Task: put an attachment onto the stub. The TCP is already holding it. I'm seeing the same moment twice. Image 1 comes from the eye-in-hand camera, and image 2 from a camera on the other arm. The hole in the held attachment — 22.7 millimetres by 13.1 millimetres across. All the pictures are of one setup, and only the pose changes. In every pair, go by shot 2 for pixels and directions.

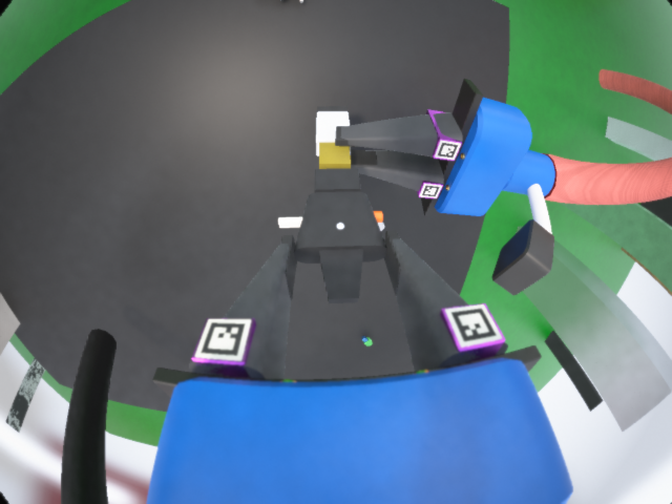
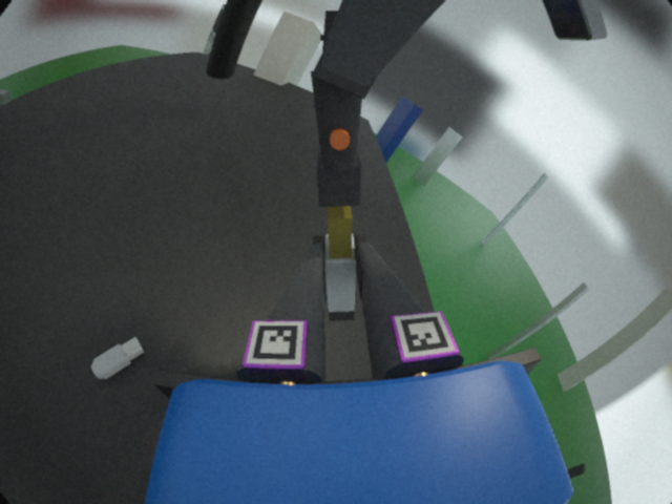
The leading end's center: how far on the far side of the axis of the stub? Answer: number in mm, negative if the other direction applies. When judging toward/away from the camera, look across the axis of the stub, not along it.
-0.6
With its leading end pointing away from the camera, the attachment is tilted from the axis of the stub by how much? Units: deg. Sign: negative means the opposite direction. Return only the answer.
0
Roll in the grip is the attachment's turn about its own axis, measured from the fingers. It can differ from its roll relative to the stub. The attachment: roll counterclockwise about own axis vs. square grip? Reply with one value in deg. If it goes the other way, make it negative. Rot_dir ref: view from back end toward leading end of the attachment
-2
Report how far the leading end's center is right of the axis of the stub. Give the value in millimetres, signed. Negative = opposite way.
+0.2
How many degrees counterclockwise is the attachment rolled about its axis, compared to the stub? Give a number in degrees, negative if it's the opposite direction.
0
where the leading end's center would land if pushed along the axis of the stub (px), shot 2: (339, 208)

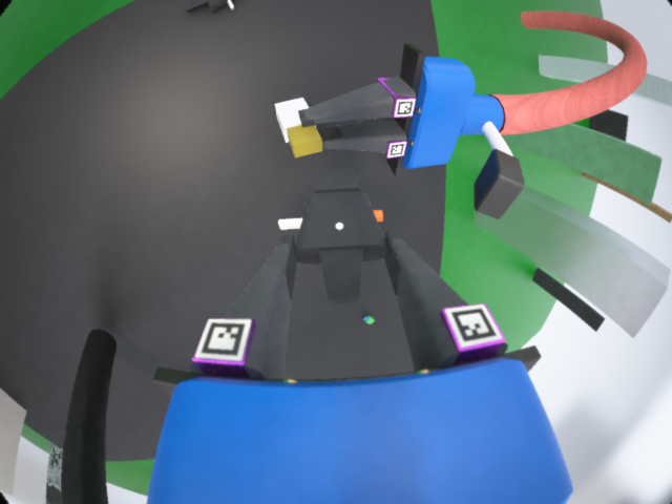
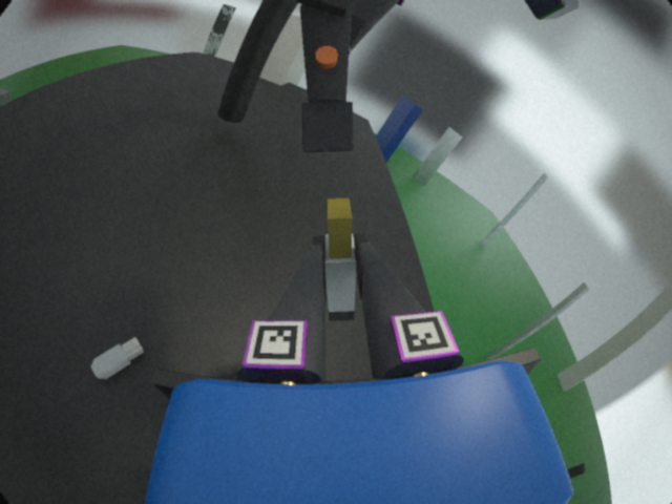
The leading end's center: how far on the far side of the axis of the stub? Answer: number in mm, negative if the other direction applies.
-10.1
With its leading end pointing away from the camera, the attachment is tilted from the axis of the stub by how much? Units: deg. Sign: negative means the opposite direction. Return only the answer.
-17
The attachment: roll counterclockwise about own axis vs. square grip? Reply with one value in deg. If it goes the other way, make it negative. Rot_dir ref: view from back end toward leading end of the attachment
+1
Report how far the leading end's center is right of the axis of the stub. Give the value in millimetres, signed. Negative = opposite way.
-4.2
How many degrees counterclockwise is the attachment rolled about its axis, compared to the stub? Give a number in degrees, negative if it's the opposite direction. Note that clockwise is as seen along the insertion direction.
+1
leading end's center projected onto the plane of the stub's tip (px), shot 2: (330, 218)

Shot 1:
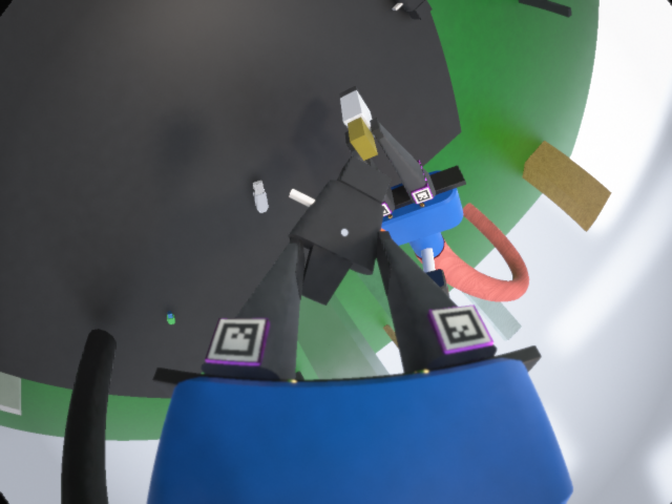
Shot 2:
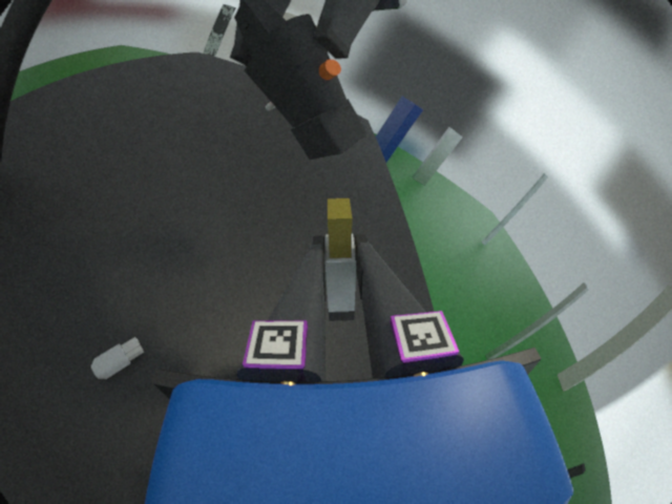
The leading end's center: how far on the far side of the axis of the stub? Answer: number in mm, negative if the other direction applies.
+4.7
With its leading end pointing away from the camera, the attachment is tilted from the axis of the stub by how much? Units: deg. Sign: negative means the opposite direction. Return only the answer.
-2
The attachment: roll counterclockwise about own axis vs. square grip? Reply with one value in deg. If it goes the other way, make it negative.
-18
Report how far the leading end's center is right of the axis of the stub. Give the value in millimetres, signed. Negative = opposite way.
-0.3
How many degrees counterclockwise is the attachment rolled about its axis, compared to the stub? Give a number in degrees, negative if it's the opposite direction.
+39
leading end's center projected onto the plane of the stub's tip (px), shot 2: (338, 203)

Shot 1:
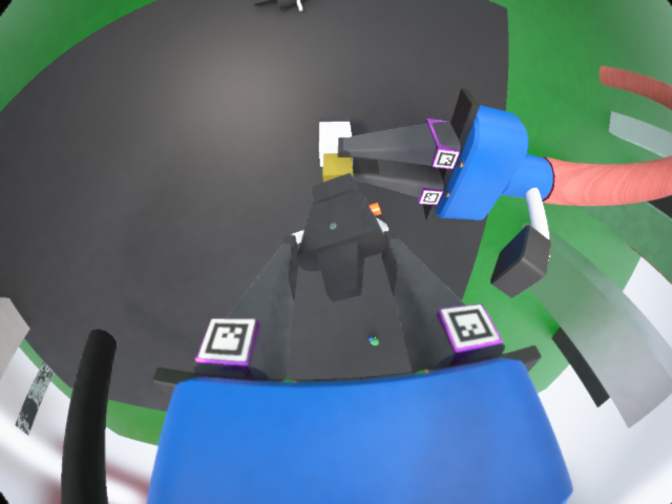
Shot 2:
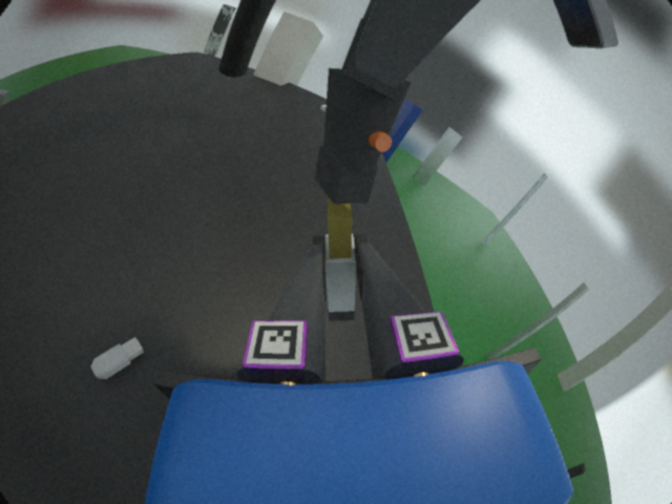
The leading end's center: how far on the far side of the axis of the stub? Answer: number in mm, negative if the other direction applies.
+1.9
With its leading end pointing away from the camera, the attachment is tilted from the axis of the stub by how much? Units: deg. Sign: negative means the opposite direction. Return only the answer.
0
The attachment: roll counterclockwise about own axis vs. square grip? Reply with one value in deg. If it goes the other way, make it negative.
+21
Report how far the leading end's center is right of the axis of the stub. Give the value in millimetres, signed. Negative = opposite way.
+0.7
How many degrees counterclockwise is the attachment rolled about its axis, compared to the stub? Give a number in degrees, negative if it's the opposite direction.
+21
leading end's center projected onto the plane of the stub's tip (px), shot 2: (340, 206)

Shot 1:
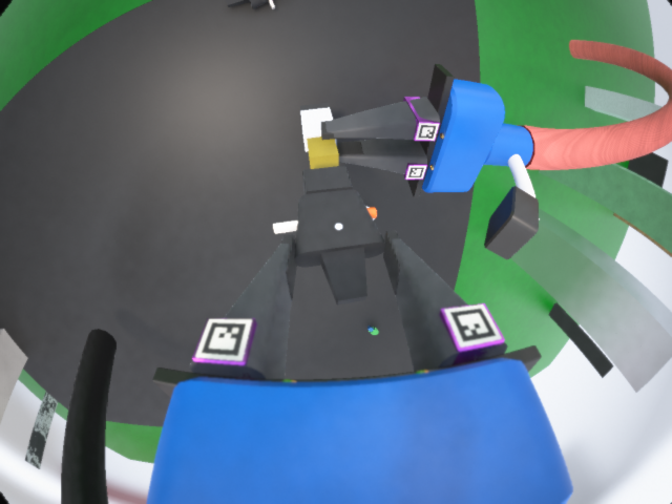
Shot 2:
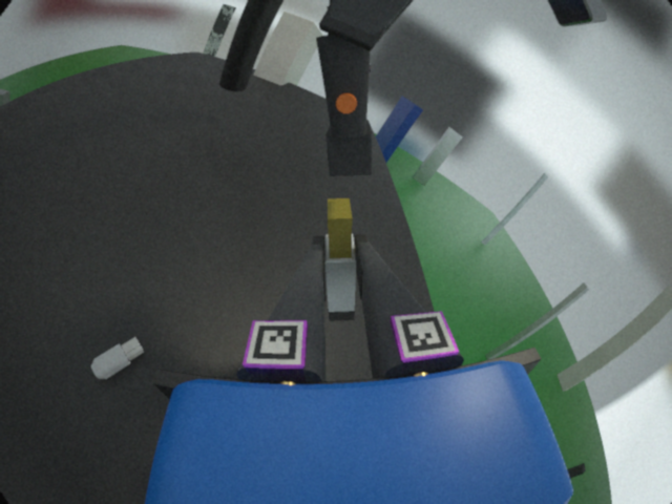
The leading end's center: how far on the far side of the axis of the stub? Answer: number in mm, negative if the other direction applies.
+2.8
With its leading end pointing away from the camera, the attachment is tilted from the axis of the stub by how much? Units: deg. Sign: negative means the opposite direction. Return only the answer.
+2
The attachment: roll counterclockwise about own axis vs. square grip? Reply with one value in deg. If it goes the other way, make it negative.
-5
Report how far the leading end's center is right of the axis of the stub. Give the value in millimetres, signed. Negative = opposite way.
+5.9
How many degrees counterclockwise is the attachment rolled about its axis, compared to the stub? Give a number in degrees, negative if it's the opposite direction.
-5
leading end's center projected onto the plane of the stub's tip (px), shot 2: (350, 205)
